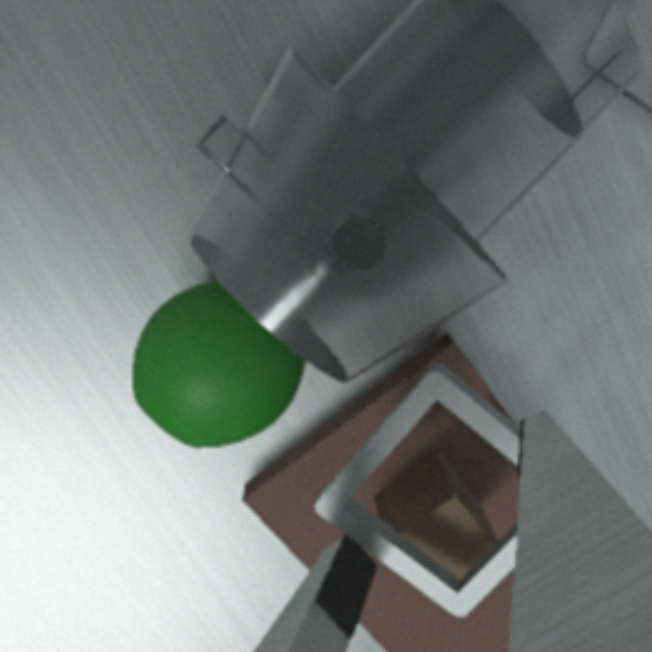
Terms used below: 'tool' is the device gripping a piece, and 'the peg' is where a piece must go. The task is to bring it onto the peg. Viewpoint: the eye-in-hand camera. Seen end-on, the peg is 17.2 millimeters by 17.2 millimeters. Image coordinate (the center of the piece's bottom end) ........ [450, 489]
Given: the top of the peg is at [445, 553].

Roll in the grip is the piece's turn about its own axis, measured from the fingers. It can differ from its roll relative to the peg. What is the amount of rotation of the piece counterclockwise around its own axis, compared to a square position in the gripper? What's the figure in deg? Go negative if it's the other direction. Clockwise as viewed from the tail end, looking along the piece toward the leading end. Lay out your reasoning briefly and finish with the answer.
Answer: Across its leading end, its midline runs from [375, 429] to [521, 545]
Square in the fingers, that would run from [393, 414] to [504, 558]
So it's rolled about 14° counterclockwise
=> 14

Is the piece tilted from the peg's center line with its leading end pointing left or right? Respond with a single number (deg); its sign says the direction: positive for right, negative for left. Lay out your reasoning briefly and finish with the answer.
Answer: Leading end at [450, 489]
10 mm back along its center line: [445, 512]
If it were straight, that would be at [459, 510]
The difference has a component of 13.5 px left
At about 5.87 px/mm, that's 13.5 / 5.87 = 2.3 mm
Its tail end leans asin(2.3 / 10) = 13° that way, so its leading end points right
=> 13

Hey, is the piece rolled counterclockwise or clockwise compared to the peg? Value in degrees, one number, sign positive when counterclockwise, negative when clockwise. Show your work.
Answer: Across its leading end, its midline runs from [375, 429] to [521, 545]
Matched to the peg, that would run from [393, 414] to [504, 558]
So it's rolled about 14° counterclockwise
=> 14

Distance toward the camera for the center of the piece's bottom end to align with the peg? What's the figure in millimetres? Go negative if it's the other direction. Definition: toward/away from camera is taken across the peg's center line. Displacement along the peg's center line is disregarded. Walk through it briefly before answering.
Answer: Leading end at [450, 489], peg at [445, 553]
Gap along the axis ≈ 7.2 mm
Pushed straight on, it lands at [445, 475]
Its miss has a component of 73.8 px toward the camera
Scale that way ≈ 4.76 px/mm
Offset = 73.8 / 4.76 = 15.5 mm
=> -15.5

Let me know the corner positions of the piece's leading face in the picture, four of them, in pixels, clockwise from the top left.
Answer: [437, 358], [584, 482], [463, 604], [318, 495]

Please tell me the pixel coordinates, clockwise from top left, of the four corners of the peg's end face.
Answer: [383, 548], [455, 495], [505, 557], [436, 608]

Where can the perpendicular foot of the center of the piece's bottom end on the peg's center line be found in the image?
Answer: [450, 569]

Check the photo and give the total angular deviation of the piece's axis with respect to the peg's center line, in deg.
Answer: 13°
